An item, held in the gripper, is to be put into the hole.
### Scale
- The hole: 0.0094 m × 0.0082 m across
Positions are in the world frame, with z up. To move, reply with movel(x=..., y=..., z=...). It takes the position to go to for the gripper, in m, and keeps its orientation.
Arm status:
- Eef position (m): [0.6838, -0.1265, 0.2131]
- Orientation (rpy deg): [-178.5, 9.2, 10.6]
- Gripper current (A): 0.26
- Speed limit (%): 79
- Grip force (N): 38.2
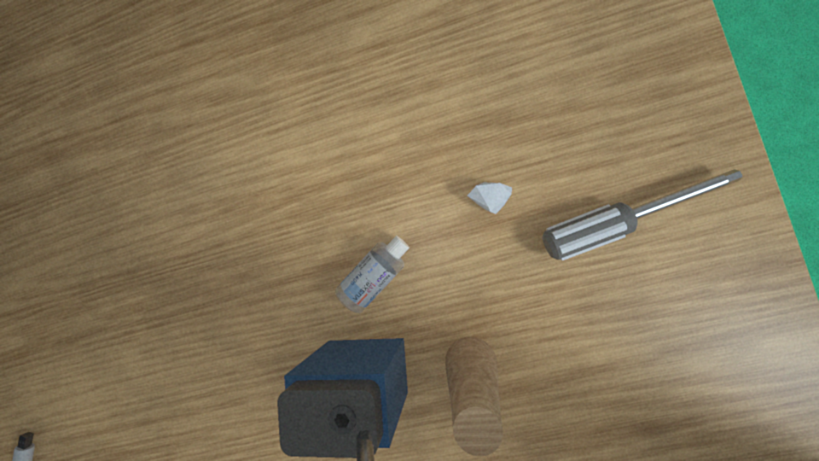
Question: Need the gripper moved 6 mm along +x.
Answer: movel(x=0.6898, y=-0.1265, z=0.2131)
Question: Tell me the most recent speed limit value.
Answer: 79%
